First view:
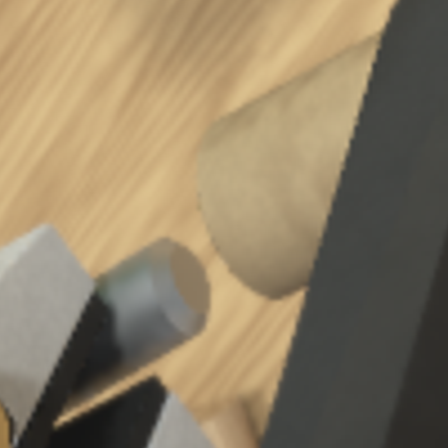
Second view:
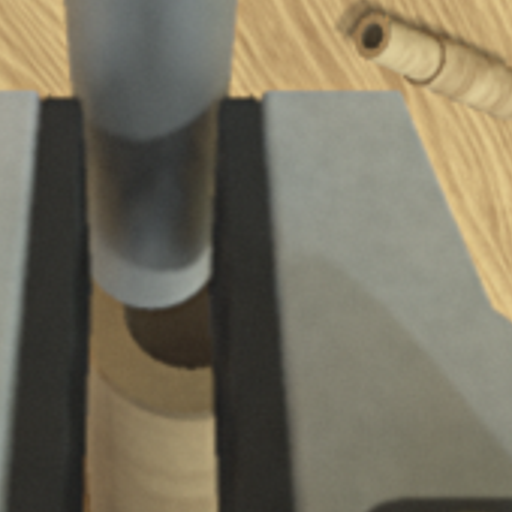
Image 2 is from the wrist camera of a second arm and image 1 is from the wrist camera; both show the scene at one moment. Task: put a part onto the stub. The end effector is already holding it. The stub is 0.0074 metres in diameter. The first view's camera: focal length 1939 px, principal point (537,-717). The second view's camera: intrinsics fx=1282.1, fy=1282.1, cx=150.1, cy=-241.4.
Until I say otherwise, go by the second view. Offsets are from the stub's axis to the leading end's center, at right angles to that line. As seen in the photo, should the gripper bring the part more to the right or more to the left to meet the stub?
It should bring it more to the left.
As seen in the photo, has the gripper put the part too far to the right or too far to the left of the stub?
It has put it too far to the right.
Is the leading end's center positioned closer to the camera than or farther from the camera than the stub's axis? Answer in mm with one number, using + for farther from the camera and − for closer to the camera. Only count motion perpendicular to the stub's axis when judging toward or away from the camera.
0.1
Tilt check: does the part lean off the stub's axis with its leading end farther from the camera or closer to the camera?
farther
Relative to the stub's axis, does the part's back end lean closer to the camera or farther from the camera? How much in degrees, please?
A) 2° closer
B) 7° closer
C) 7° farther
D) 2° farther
B
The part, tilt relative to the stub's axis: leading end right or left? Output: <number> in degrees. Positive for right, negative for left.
-1
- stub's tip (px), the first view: (191,278)
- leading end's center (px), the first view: (251,207)
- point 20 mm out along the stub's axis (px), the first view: (410,146)
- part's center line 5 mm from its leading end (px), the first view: (304,179)
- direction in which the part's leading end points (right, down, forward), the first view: [-0.82, 0.53, 0.23]
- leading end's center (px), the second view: (189,304)
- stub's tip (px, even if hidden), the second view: (150,249)
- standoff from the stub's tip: 7.2 mm
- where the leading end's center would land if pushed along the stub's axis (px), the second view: (192,249)
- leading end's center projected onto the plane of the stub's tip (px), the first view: (173,254)
